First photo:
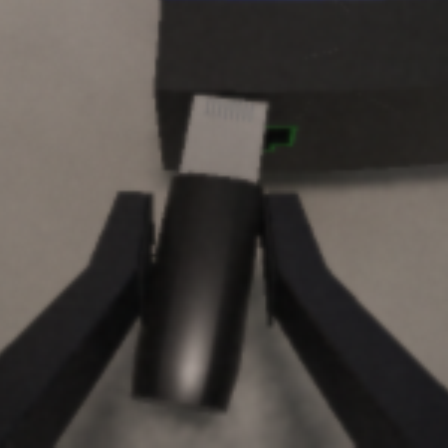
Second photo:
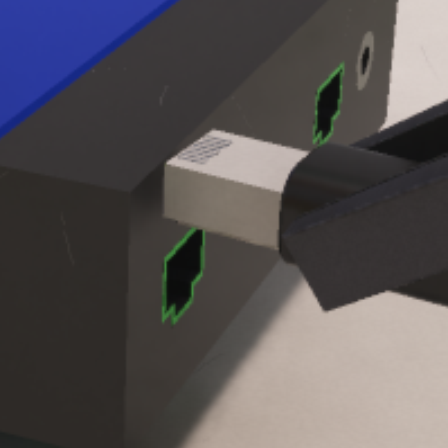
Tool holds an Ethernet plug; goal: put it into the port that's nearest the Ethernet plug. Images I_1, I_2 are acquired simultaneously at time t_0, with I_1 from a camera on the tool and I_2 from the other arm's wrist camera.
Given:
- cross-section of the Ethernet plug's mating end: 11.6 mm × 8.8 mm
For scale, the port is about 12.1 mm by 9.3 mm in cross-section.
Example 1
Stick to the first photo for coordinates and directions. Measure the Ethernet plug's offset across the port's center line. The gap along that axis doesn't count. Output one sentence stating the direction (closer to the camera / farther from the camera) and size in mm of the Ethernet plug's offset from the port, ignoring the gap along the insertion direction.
The Ethernet plug is 15 mm closer to the camera.
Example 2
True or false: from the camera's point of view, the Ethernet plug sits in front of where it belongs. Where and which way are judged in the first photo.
True
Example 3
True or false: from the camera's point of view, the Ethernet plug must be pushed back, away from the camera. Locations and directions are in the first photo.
True
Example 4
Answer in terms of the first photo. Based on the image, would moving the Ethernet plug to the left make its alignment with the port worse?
Yes
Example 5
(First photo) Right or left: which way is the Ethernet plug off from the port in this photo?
It's off to the left.
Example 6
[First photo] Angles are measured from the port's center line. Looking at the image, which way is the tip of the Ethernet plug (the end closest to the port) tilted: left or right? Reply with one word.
right
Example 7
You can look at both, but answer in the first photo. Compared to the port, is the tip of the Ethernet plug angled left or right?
Right.
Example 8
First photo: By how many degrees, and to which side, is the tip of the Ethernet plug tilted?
7° to the right
